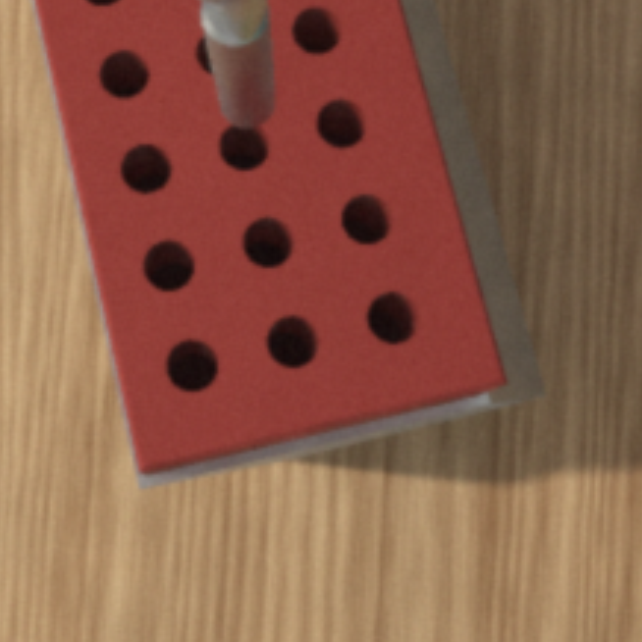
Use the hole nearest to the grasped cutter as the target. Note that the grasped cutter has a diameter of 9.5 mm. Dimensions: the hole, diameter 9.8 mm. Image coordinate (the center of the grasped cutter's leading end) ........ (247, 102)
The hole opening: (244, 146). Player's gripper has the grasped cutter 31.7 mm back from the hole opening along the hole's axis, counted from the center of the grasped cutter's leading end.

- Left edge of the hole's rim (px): (218, 146)
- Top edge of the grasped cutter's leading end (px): (247, 81)
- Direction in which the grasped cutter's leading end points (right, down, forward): [0.06, 0.22, 0.97]
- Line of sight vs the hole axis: 14 degrees
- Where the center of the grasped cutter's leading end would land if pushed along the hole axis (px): (244, 146)
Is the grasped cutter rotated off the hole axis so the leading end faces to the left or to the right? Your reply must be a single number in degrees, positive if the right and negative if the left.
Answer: 3
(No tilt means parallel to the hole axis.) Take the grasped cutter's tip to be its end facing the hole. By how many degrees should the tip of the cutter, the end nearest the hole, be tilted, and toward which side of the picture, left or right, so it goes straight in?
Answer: 3° to the left
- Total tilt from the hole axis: 3 degrees
